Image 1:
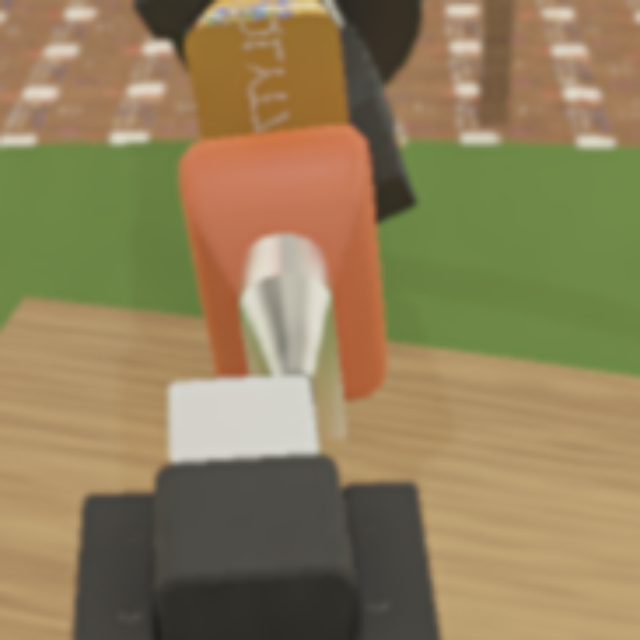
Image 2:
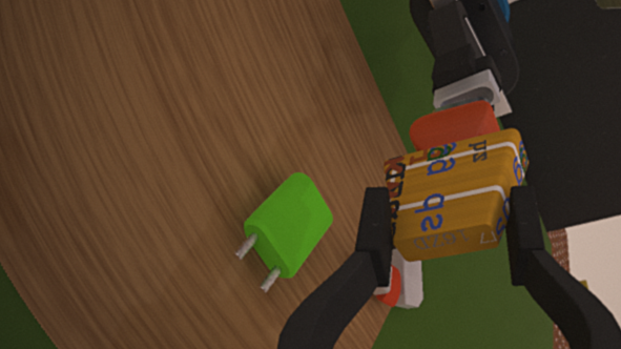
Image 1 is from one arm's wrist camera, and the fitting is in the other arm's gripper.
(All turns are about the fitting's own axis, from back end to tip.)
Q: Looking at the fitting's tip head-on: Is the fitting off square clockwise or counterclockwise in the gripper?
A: Clockwise
